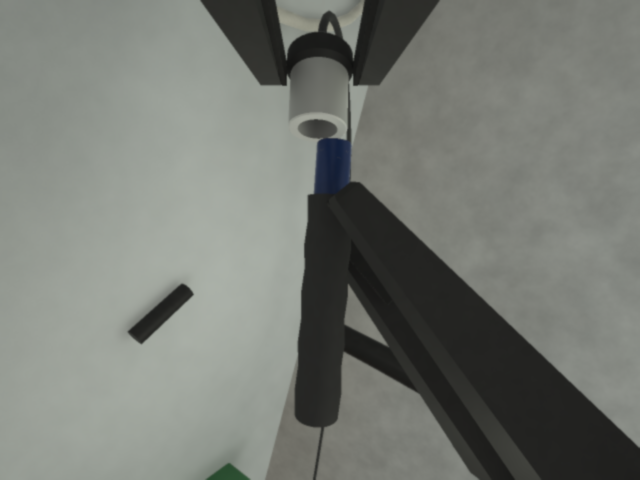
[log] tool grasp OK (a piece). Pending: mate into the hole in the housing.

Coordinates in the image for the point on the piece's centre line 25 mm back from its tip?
(329, 219)

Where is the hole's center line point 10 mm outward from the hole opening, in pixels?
(316, 158)

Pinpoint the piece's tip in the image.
(334, 143)

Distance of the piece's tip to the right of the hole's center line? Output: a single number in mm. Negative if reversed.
5.6

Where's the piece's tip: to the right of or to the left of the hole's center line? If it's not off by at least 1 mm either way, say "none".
right

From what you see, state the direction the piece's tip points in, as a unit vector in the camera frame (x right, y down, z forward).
[0.07, -1.00, 0.00]

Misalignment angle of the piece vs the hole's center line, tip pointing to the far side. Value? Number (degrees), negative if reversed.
-9

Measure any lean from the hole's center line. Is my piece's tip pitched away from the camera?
No.

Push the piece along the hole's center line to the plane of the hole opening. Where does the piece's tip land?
(334, 130)

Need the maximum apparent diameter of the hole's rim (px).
40

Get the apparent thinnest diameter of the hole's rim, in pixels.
19

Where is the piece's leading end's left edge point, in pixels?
(317, 142)

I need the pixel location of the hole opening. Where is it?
(317, 129)

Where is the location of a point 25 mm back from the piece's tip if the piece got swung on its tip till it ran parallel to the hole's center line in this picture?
(332, 217)

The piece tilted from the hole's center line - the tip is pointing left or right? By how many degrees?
2° right

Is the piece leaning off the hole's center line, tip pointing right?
yes
